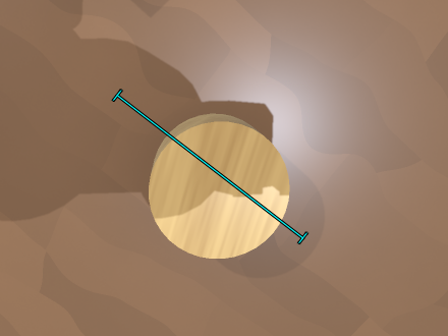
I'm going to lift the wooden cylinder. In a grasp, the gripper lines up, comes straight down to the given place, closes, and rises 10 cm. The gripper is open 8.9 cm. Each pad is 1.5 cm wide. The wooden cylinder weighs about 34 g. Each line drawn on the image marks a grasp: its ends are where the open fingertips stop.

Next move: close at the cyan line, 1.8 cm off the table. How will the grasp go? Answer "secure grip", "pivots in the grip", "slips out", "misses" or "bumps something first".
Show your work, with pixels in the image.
Open fingertips: (117, 95) and (302, 238)
Way in: clear.
The fingers overlap it by 1.0 cm from their tips.
Width at the pads: 5.0 cm
Once gripped, the pads press on it head-on.
Weight: about 34 g
Center of mass: (216, 184), 0.4 cm horizontally from the middle of where it's gripped
The pads can hold that.
Answer: secure grip
